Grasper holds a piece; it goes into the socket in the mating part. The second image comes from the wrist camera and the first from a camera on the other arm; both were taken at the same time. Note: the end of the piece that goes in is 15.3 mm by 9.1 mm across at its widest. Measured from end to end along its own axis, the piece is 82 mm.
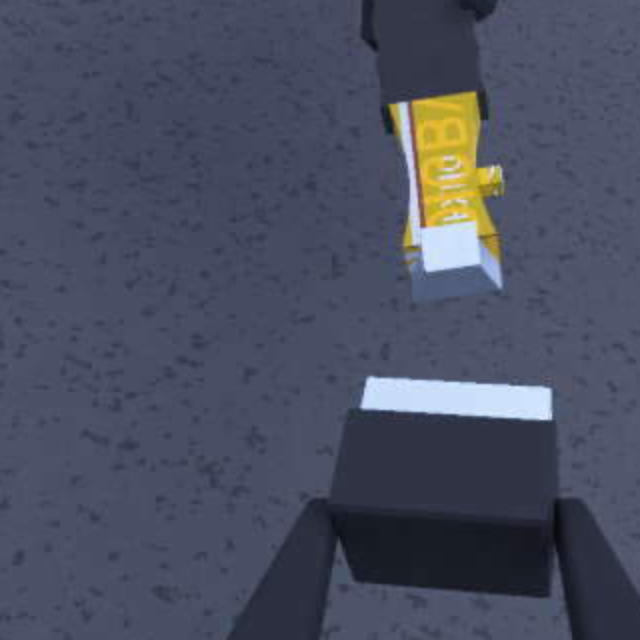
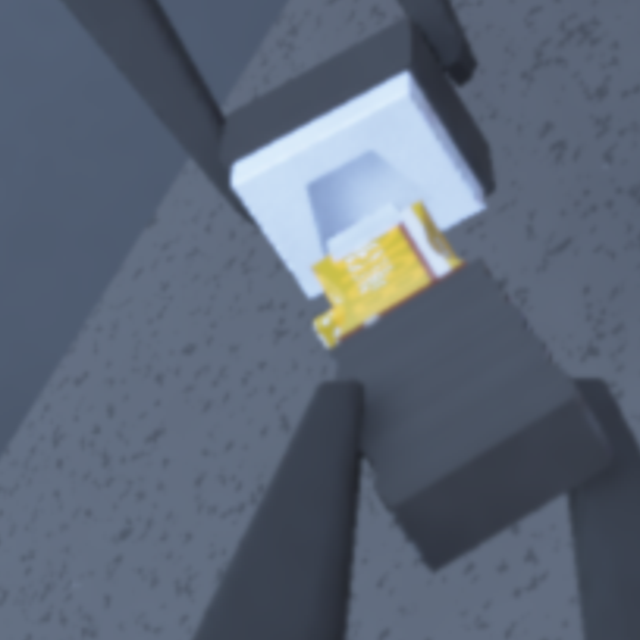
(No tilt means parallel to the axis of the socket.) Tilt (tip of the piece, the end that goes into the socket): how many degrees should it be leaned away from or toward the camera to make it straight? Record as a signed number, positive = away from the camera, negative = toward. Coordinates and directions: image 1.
-5.6°
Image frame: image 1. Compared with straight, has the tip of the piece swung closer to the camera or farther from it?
farther
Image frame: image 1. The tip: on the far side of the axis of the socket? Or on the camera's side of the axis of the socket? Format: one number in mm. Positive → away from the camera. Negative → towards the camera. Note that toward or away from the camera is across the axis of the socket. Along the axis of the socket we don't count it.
-2.1
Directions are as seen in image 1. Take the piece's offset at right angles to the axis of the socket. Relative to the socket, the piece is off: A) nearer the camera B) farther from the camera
A
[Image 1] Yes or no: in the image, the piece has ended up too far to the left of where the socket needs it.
Yes
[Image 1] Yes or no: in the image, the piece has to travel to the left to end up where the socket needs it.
No
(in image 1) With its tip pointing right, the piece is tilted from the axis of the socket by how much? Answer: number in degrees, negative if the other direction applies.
+14.0
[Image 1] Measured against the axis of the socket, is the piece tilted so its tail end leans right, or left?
left
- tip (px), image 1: (455, 282)
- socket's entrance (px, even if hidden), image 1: (463, 419)
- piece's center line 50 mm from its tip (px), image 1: (428, 56)
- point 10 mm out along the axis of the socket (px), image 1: (471, 367)
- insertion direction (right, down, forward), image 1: [-0.14, 0.81, -0.57]
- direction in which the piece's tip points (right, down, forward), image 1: [0.10, 0.87, -0.48]
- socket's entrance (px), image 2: (358, 197)
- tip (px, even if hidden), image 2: (377, 251)
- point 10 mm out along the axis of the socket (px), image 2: (358, 230)
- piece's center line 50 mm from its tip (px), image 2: (441, 370)
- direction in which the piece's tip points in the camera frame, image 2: [-0.16, -0.21, 0.96]
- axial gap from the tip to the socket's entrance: 25.3 mm
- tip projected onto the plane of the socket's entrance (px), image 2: (376, 165)
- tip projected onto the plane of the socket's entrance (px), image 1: (433, 407)
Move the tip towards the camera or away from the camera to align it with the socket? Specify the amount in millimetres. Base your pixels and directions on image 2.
away, 4.8 mm
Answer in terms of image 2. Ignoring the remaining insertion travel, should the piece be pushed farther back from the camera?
Yes.
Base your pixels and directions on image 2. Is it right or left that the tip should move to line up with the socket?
left
